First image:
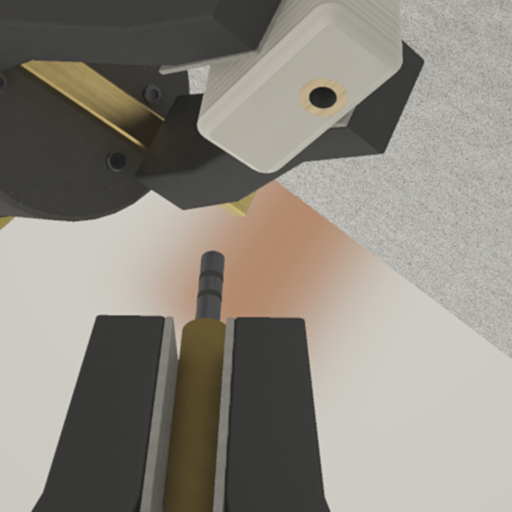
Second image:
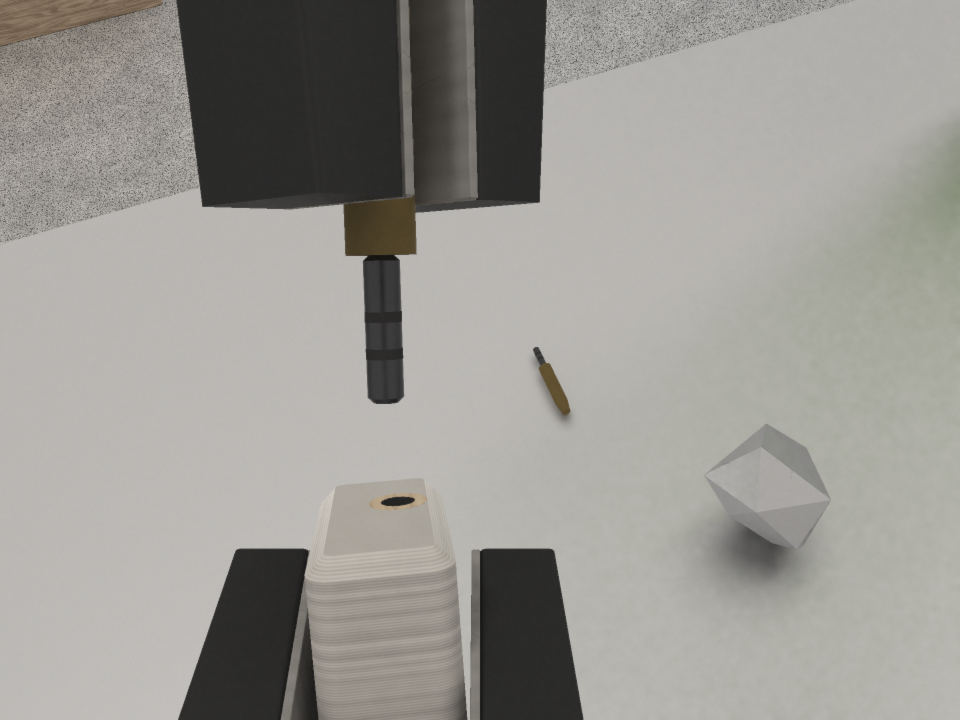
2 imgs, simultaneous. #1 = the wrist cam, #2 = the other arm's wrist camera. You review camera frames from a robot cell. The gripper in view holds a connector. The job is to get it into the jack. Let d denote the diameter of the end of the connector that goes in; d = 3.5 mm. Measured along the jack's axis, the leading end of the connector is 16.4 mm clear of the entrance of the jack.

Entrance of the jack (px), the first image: (322,97)
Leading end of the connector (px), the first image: (213,255)
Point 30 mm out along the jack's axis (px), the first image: (312,250)
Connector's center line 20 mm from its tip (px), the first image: (203,370)
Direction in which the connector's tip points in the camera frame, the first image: [0.02, -0.68, 0.73]
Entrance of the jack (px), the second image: (397,501)
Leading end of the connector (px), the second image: (386,402)
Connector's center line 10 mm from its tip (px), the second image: (382,297)
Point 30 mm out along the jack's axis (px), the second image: (377,253)
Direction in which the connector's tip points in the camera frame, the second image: [0.02, 0.99, 0.10]
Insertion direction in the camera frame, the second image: [0.07, 0.99, 0.14]
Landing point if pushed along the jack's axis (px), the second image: (399,566)
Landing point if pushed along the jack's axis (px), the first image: (226,179)

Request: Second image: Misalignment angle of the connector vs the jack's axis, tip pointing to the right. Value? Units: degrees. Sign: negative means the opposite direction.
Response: -3

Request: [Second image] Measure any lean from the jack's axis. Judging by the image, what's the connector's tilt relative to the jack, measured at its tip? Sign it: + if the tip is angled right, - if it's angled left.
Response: -3°

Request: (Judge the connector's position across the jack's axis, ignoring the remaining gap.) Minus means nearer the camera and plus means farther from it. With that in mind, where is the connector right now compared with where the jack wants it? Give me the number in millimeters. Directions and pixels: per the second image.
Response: -22.9 mm

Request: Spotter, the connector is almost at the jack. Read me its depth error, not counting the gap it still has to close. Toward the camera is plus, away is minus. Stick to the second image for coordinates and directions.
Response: +22.9 mm

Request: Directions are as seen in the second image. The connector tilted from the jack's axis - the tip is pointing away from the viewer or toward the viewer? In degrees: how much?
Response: 2° toward
